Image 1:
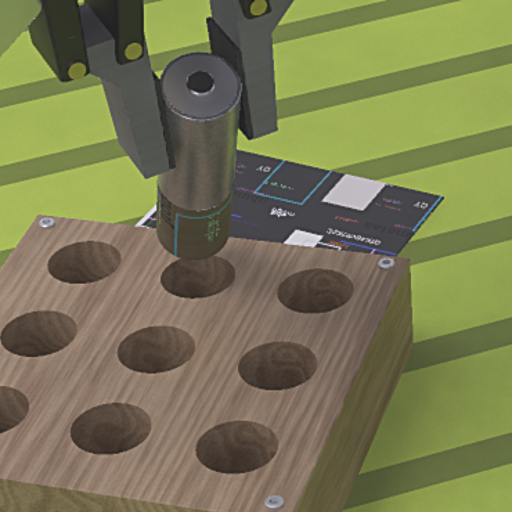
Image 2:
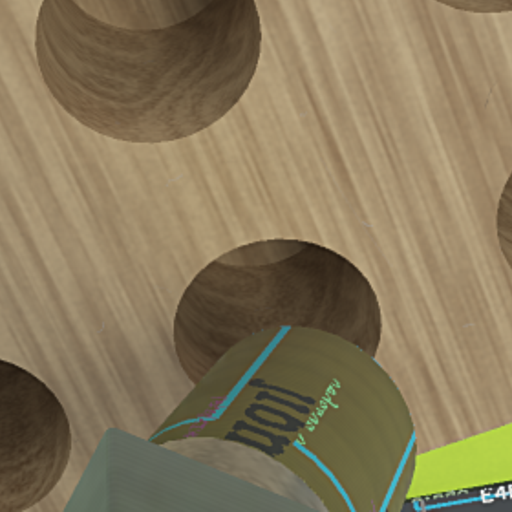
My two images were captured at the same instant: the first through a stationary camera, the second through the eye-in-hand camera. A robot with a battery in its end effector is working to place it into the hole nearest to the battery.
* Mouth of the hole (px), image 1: (198, 276)
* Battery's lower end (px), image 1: (193, 229)
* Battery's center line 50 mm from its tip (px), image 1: (198, 129)
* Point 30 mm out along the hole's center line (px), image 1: (187, 188)
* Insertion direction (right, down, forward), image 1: [0.07, 0.74, 0.67]
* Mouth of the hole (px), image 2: (277, 330)
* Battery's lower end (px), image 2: (305, 434)
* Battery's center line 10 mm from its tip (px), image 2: (277, 478)
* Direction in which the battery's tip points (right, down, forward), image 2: [0.36, -0.08, 0.93]
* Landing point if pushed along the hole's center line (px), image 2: (286, 340)
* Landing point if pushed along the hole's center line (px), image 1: (198, 273)

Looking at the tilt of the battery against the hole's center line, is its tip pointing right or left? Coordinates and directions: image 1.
Left

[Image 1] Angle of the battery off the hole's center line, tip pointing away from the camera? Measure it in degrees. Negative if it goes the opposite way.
+25

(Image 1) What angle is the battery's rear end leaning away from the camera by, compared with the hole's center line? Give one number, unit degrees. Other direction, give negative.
-25

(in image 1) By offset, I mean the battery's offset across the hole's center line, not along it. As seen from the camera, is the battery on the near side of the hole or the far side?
far

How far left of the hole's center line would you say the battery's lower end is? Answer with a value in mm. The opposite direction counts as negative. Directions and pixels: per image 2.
-0.7

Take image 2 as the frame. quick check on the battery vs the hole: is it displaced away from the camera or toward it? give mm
away from the camera, 1.4 mm

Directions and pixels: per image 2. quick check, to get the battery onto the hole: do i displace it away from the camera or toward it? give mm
toward the camera, 1.4 mm
